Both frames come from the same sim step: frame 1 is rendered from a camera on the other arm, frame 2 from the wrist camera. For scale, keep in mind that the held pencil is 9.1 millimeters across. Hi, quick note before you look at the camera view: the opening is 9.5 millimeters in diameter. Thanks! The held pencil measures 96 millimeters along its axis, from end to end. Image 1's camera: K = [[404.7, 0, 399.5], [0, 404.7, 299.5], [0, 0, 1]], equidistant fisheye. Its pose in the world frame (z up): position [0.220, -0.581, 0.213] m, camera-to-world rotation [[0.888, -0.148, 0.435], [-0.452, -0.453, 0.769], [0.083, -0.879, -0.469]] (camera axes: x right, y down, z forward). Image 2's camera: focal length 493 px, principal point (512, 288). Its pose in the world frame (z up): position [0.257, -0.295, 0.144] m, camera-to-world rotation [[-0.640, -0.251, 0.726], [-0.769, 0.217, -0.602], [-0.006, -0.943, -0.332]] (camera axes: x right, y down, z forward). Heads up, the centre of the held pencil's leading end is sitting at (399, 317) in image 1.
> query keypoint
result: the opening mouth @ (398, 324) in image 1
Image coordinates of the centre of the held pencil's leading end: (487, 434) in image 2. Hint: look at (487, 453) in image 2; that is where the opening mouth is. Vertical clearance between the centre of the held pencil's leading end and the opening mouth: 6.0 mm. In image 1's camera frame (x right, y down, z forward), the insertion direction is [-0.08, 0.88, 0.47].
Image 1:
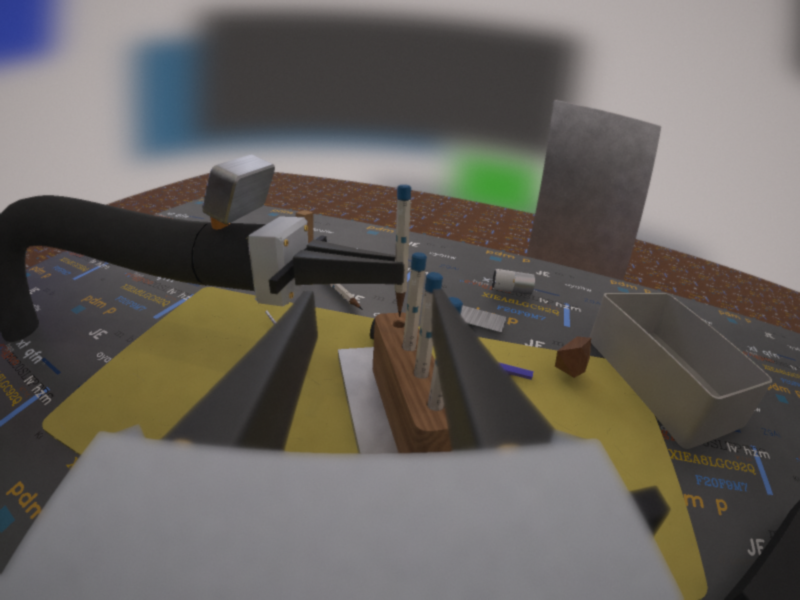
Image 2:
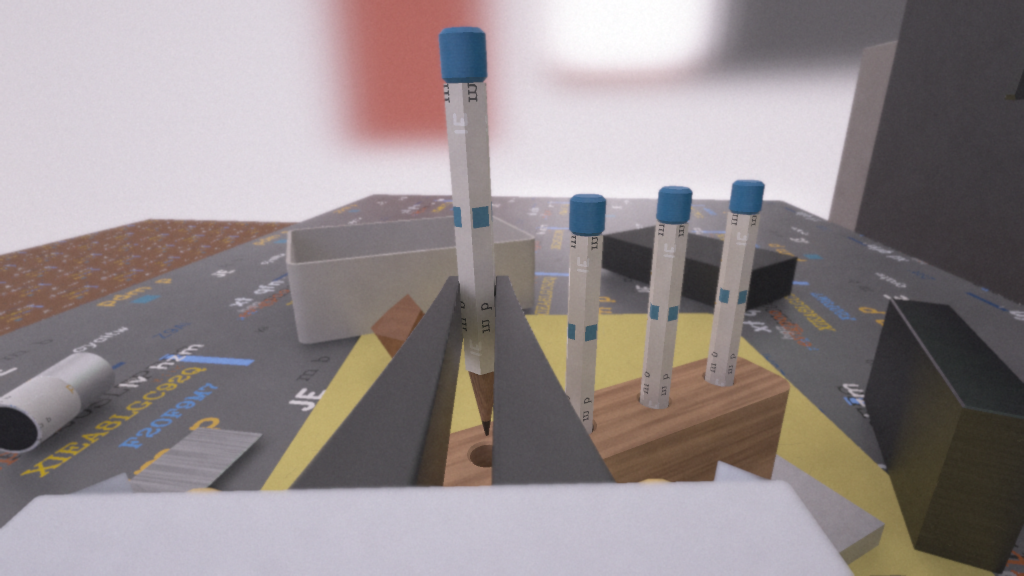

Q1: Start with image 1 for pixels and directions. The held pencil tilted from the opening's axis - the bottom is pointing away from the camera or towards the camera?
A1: Towards
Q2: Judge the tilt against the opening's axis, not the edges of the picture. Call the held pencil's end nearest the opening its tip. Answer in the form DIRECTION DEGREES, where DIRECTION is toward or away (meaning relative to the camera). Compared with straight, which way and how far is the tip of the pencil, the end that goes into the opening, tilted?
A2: toward 2
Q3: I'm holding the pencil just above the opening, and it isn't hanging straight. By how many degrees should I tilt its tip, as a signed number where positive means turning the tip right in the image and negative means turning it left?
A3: -3°
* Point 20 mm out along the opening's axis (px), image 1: (401, 300)
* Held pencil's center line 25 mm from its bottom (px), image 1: (400, 285)
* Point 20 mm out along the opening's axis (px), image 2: (485, 388)
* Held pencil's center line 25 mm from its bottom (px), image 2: (481, 352)
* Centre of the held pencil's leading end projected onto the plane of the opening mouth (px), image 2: (487, 453)
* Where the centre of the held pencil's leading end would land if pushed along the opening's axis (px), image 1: (398, 324)
